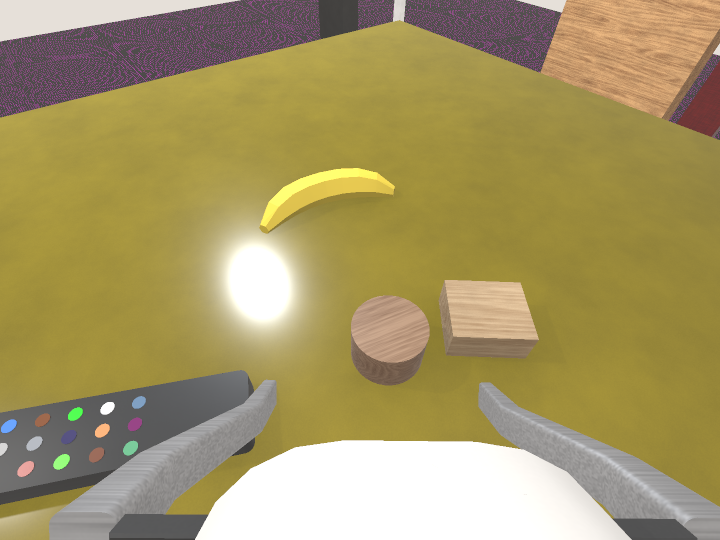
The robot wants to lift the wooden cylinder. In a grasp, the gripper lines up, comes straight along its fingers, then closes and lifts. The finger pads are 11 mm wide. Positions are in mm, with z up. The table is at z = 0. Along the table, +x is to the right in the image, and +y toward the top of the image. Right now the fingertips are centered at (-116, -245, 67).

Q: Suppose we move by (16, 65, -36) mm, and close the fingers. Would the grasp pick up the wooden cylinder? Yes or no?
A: Yes
